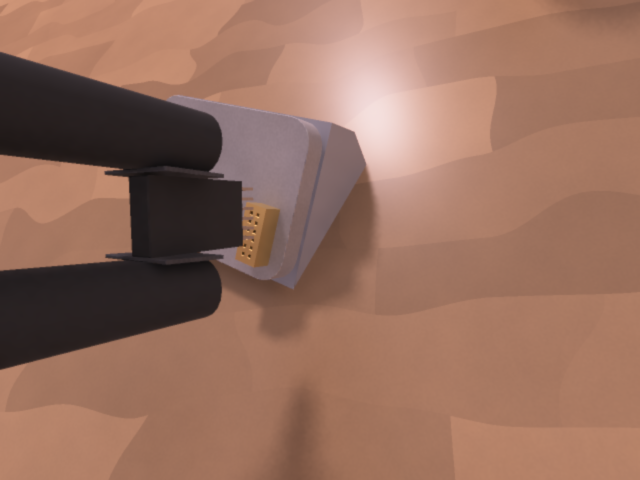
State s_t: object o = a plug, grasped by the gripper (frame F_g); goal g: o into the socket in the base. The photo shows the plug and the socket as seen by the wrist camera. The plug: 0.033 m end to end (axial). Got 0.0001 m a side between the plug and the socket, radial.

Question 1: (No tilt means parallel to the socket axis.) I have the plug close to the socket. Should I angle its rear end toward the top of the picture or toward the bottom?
Top

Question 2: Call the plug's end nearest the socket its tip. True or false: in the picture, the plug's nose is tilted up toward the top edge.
True

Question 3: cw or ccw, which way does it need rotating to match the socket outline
cw

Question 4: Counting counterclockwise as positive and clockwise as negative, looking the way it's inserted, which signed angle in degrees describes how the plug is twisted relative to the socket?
15°

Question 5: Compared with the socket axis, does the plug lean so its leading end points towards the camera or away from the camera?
Away

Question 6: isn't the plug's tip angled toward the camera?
no

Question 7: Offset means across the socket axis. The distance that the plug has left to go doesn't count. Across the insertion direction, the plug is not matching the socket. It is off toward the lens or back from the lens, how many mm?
Toward the lens, 8 mm.

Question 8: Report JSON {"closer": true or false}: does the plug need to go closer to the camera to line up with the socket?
{"closer": false}

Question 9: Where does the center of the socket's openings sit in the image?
[250, 234]

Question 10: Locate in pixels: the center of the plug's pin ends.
[248, 213]

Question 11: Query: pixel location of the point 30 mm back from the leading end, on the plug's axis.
[152, 216]

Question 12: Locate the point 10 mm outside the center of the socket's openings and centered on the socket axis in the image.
[225, 235]

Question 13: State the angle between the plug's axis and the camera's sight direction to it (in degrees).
40°

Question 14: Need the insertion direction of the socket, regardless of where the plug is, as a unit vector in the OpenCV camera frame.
[0.54, -0.03, 0.84]

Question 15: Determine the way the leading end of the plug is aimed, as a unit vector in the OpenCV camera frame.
[0.51, -0.08, 0.86]

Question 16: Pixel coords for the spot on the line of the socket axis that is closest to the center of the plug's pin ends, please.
[225, 235]

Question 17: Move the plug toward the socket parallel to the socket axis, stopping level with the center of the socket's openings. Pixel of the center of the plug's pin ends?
[272, 214]
